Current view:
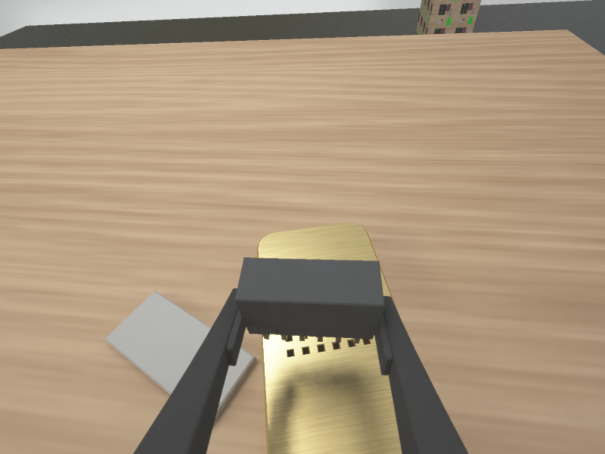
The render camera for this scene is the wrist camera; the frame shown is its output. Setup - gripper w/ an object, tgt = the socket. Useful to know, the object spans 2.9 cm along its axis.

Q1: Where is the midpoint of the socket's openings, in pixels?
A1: [327, 339]
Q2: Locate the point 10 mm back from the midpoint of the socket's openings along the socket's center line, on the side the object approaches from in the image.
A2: [327, 325]
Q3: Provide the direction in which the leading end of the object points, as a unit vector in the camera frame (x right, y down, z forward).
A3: [0.04, 0.64, 0.77]
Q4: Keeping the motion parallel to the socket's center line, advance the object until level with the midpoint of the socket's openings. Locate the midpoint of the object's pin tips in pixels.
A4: [313, 351]
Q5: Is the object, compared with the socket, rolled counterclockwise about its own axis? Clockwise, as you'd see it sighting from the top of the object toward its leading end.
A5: no
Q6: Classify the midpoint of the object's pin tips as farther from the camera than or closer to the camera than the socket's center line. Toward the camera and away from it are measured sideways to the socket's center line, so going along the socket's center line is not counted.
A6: closer
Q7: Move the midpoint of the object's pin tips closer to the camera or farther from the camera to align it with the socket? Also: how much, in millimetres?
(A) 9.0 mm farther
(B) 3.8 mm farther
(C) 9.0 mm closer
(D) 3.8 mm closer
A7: B
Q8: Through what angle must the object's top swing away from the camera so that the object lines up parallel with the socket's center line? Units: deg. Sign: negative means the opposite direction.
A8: +3
